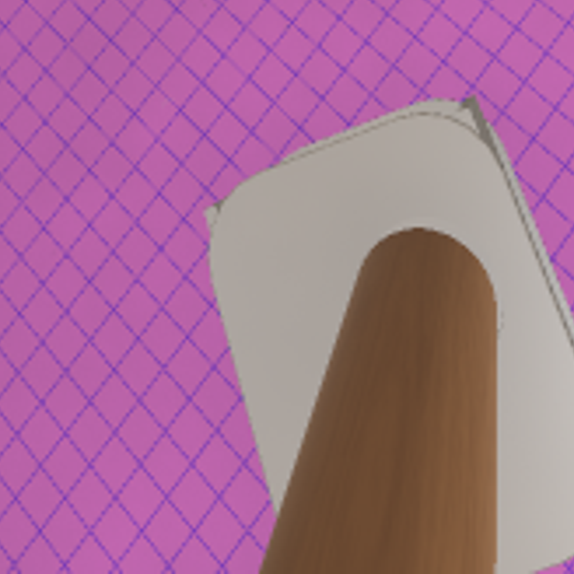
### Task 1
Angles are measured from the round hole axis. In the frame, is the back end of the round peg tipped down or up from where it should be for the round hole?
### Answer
down
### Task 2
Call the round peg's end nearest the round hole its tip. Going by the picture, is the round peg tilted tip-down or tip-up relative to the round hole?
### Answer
tip-up
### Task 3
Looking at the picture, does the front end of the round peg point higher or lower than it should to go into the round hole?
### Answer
higher
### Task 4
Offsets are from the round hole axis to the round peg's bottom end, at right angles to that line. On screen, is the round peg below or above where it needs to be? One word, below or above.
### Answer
above
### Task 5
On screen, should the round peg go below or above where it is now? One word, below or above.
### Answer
below
